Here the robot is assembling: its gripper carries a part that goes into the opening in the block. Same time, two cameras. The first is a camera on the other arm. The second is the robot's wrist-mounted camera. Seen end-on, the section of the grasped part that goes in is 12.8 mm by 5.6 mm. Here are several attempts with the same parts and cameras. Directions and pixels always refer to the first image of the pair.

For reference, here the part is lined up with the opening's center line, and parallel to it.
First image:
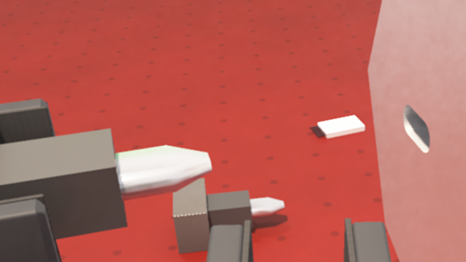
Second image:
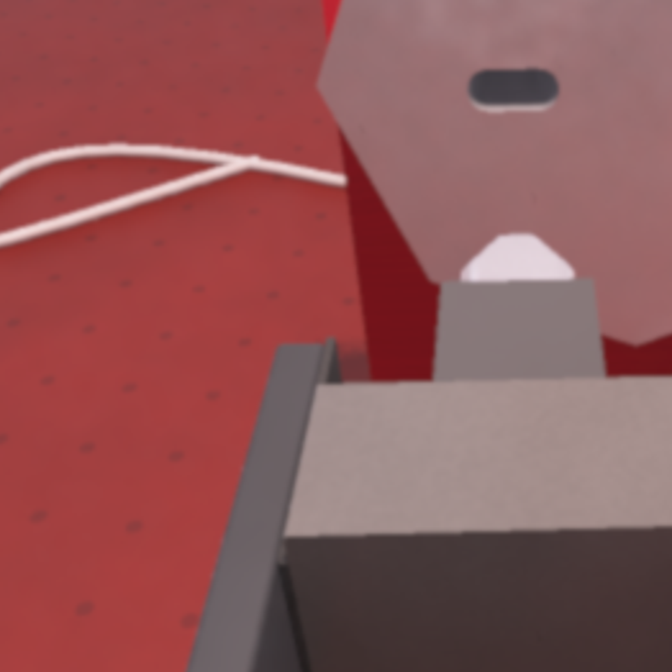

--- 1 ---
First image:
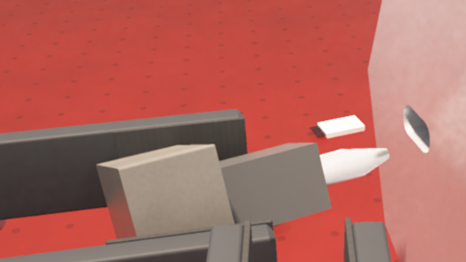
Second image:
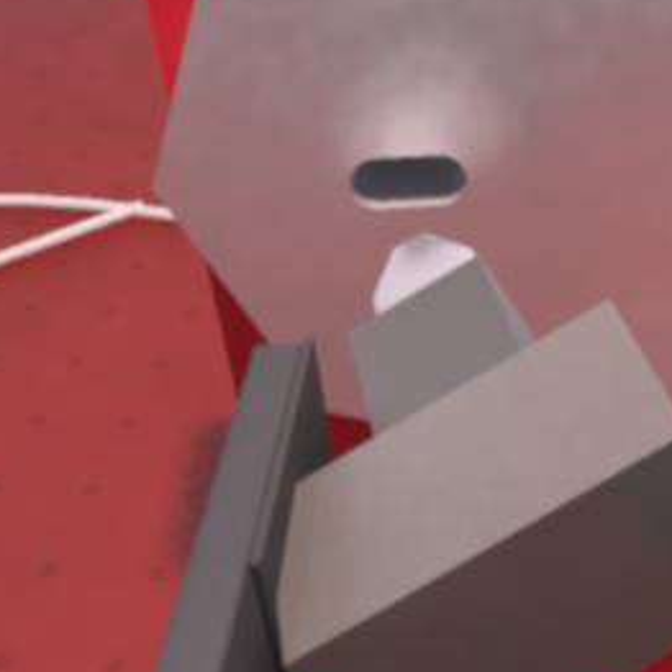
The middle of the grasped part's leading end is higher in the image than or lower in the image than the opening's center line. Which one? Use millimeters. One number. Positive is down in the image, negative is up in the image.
4.1

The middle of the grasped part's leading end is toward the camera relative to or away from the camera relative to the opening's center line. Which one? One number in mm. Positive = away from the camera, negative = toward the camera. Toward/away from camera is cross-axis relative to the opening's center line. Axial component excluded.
2.5

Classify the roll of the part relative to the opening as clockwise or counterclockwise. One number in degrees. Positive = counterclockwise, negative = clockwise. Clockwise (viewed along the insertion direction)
26

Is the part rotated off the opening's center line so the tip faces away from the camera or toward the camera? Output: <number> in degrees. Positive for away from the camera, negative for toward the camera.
8

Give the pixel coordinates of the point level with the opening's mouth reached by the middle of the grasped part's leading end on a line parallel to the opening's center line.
x=414, y=148

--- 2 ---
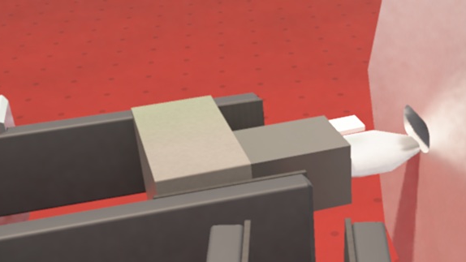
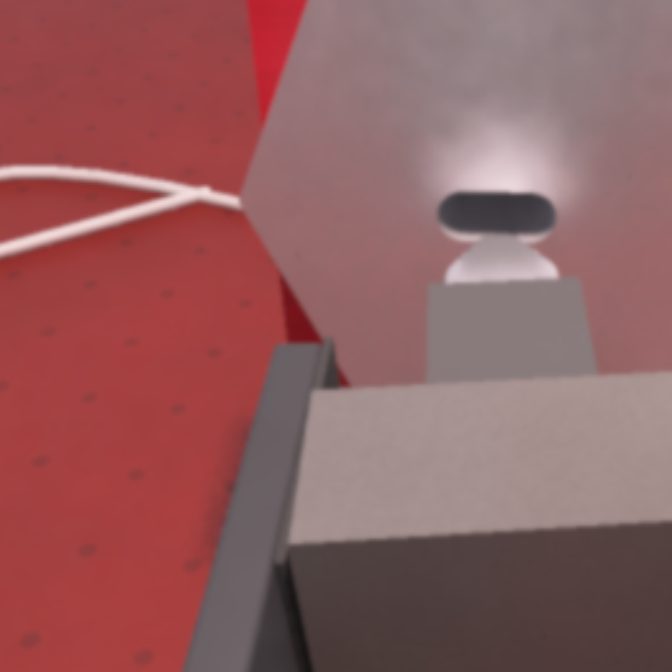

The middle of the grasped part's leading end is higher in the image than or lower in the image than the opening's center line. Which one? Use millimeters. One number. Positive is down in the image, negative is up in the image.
3.2

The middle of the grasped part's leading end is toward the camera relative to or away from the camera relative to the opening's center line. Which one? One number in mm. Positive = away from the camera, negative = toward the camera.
1.6

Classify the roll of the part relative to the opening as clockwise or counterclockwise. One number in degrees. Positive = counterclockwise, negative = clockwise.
3

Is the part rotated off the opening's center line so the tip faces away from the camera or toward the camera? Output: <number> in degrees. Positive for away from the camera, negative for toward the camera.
2

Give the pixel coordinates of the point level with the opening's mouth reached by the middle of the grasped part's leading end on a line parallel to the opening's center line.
x=415, y=143
